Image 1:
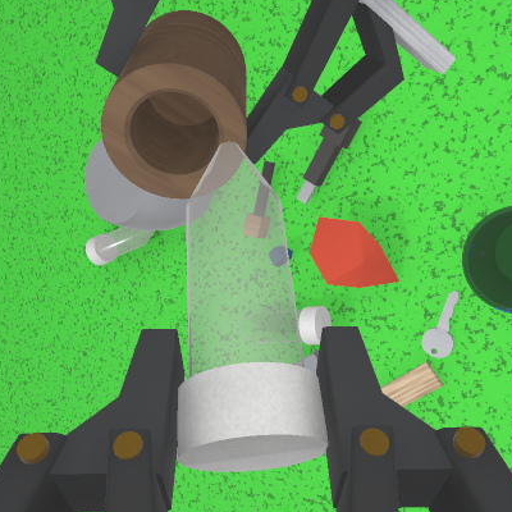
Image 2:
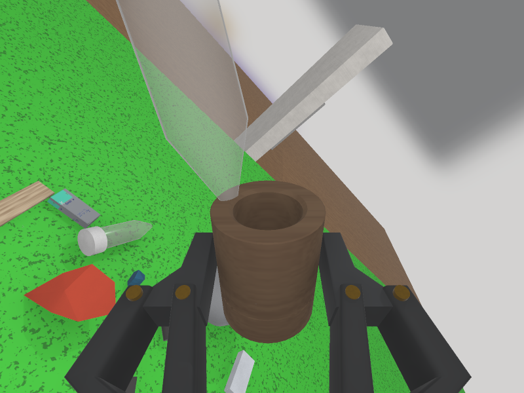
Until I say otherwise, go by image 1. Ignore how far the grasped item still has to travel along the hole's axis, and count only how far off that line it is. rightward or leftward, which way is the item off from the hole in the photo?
rightward
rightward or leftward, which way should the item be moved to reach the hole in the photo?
leftward
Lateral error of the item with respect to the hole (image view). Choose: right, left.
Right
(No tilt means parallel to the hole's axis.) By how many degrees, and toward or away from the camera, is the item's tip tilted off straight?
16 degrees, toward the camera.
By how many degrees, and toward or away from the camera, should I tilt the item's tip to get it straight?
16 degrees, away from the camera.
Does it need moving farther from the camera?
Yes.
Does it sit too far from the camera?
No.
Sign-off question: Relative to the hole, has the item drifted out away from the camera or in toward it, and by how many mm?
In toward the camera, 4.2 mm
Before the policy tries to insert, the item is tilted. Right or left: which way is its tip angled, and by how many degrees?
Left, 7 degrees
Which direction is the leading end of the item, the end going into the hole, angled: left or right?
left
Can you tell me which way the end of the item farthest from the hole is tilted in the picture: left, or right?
Right
